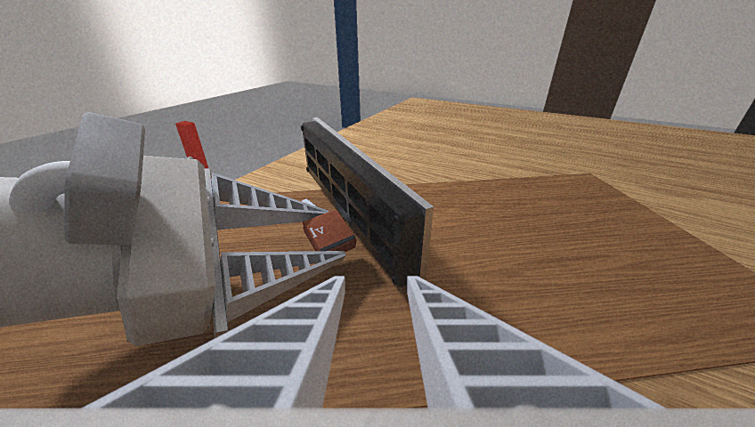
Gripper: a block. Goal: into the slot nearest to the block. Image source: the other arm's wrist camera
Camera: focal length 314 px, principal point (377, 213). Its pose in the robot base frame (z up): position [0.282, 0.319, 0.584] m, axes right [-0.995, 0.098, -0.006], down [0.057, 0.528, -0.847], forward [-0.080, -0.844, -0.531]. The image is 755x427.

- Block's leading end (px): (345, 228)
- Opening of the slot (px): (357, 219)
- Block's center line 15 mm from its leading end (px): (329, 234)
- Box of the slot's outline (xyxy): [348, 201, 367, 238]
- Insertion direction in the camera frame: [0.89, -0.25, 0.38]
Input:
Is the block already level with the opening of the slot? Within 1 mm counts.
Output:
No
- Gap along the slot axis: 11.1 mm
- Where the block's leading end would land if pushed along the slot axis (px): (357, 224)
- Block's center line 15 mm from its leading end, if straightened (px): (328, 233)
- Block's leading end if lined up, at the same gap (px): (345, 222)
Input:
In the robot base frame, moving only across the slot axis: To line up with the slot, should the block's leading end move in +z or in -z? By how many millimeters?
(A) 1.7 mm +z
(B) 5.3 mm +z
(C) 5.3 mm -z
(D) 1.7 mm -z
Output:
B
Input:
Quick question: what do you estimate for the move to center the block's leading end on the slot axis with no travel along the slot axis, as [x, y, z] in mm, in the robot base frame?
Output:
[0.0, 0.0, 5.3]
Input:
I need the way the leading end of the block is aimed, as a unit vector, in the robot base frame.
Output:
[-0.89, -0.46, 0.05]
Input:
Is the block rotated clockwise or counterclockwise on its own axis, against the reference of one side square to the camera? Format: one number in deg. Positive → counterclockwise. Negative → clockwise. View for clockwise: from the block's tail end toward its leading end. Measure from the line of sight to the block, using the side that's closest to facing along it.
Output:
33
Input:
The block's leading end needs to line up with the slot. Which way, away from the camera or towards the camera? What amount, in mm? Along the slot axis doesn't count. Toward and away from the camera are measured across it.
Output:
Can't tell exactly from this view: somewhere between 6.0 mm towards and 5.0 mm away. A closer look or another angle would help.
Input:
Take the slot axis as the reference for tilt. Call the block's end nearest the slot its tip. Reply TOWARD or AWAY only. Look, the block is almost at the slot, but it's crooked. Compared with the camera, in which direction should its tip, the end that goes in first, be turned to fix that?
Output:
TOWARD
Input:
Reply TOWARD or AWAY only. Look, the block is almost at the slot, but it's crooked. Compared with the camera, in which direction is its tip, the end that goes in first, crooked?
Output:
AWAY
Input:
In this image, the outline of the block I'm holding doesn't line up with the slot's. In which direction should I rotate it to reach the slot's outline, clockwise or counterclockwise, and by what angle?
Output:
Counterclockwise, 19°.
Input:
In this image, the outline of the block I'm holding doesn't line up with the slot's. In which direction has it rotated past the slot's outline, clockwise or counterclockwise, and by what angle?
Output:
Clockwise, 19°.
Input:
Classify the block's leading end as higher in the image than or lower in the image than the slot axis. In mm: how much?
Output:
4.3 mm lower
